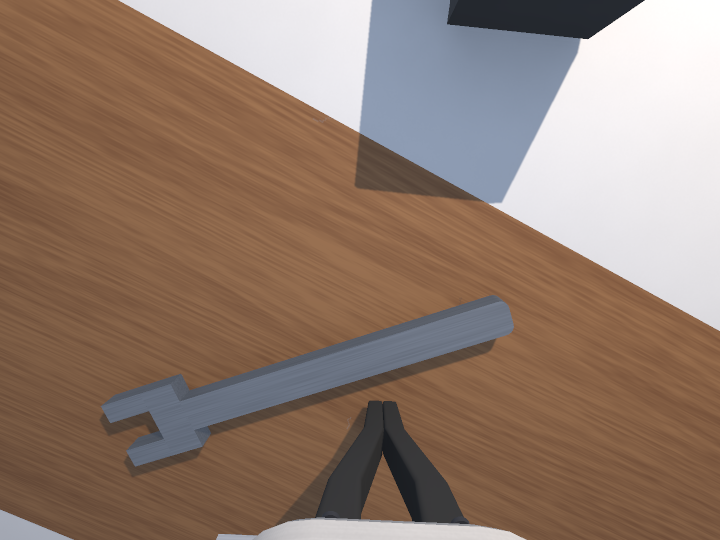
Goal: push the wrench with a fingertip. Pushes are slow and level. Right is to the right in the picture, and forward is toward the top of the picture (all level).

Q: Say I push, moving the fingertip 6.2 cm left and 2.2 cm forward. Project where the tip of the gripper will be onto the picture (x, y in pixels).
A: (250, 371)

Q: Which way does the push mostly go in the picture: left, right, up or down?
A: left

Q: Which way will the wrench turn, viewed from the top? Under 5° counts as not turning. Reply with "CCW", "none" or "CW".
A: none

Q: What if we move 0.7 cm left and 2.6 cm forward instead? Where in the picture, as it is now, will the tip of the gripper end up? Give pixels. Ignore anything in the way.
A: (367, 364)
